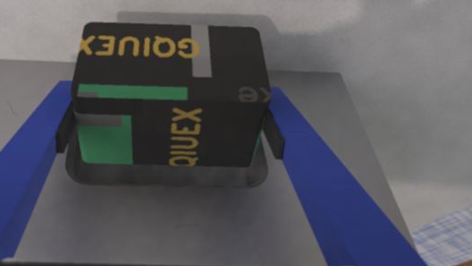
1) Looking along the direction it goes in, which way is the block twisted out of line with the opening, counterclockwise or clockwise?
It's twisted 2° clockwise out of line.

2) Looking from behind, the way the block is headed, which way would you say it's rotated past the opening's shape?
Clockwise.

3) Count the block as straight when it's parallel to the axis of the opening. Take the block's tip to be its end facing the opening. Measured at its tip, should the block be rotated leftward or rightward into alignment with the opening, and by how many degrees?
Leftward, 3°

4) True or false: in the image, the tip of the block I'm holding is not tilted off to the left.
True

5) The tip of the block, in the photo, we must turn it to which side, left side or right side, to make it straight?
left

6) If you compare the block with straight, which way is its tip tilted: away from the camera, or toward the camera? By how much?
Away from the camera, 3 degrees

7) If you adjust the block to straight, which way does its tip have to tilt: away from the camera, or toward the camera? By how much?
Toward the camera, 3 degrees
